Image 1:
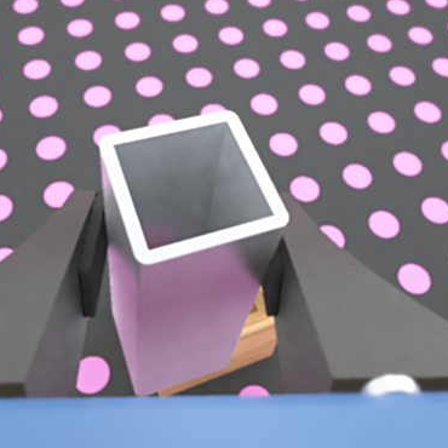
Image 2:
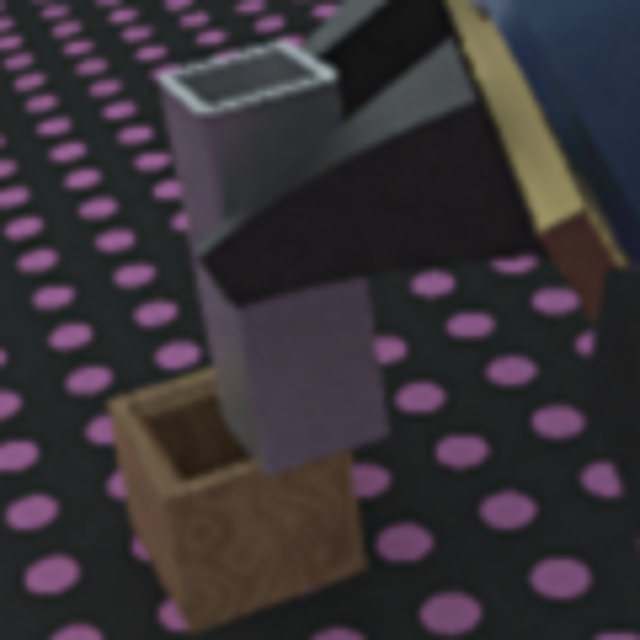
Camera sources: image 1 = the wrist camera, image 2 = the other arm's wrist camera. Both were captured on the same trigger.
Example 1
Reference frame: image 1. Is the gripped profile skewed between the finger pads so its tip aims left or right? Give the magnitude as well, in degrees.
4° left

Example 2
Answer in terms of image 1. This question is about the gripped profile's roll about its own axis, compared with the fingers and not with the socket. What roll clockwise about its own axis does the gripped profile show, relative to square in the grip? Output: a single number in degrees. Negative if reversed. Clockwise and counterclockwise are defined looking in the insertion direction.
-19

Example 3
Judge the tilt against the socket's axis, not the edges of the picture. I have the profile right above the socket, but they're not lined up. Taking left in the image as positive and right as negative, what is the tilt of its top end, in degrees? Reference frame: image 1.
-4°

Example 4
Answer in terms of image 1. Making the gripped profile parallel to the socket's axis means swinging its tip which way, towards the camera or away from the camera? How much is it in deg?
1° away

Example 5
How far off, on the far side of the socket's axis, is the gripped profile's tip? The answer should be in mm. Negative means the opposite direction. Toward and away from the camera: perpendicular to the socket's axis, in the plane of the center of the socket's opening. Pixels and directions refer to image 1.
-12.6

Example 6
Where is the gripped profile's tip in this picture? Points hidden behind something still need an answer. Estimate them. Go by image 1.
[169, 334]

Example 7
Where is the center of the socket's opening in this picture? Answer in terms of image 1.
[199, 281]

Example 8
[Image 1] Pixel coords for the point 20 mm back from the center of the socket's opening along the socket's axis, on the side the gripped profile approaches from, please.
[202, 239]

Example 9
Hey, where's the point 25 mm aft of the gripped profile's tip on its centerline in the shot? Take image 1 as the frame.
[177, 282]

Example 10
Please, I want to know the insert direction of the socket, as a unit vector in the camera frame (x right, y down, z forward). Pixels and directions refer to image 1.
[-0.05, 0.60, 0.80]

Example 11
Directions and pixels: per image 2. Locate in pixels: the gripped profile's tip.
[304, 424]

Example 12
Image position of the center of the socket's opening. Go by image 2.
[223, 419]

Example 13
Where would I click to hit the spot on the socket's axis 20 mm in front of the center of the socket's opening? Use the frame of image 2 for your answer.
[204, 308]

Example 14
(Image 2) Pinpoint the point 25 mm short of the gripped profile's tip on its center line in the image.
[279, 277]

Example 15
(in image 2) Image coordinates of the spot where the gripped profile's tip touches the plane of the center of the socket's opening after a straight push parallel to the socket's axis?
[305, 432]

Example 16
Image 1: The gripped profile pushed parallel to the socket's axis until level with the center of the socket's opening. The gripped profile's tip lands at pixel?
[170, 337]

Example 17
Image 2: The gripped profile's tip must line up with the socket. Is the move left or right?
left

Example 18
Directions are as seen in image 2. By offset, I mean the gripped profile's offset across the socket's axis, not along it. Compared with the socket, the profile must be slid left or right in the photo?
Left
